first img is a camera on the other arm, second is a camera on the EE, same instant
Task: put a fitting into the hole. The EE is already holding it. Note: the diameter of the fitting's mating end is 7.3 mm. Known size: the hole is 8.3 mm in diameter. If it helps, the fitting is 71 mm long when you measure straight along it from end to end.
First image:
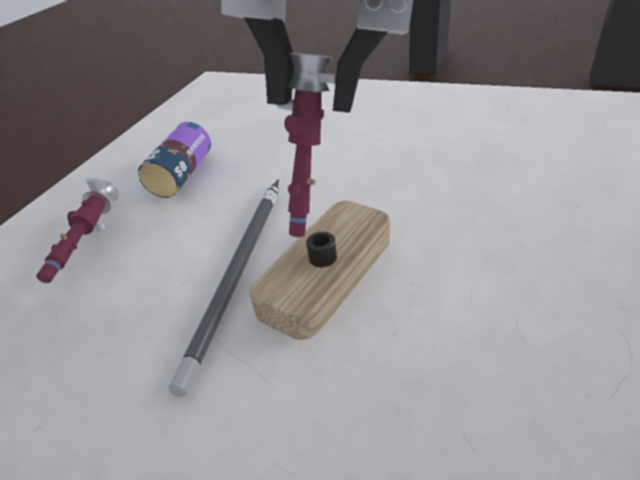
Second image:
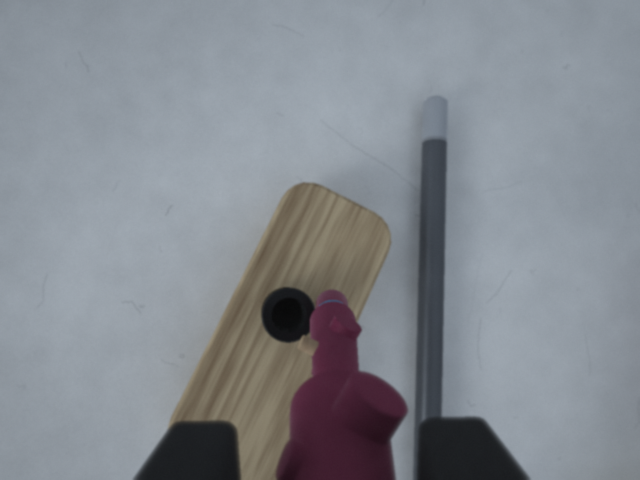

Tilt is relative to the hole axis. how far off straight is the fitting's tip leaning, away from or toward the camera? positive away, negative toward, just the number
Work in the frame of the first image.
-16°

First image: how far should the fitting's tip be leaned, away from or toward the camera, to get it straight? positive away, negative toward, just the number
+16°

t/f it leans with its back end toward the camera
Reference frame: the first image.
false

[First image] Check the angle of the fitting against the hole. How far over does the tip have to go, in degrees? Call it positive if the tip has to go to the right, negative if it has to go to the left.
+13°

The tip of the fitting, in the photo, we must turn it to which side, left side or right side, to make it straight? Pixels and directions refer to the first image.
right

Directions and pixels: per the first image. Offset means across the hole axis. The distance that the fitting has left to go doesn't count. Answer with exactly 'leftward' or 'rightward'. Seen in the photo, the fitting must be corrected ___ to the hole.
rightward

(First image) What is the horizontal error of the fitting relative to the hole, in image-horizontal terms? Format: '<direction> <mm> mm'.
left 9.7 mm

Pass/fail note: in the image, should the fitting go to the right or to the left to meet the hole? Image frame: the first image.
To the right
